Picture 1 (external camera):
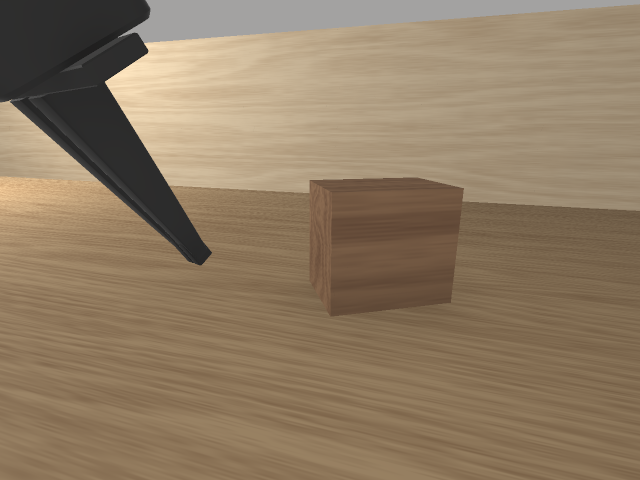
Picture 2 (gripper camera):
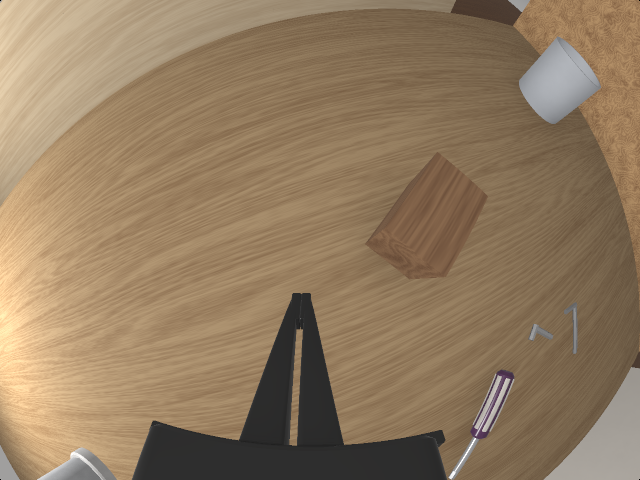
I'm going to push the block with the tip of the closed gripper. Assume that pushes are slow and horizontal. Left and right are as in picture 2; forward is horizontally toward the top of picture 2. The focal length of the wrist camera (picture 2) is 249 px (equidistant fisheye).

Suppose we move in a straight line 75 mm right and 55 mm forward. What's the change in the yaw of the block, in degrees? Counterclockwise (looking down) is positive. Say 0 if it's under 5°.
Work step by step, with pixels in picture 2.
The push goes from (301, 298) to (404, 220).
In picture 2, it goes mostly right.
The center of mass is at (424, 221). Projected to the push's height, it's at (416, 226).
The push's line passes above the center of mass.
Pushing right, above the center of mass, turns it clockwise.
Answer: -17
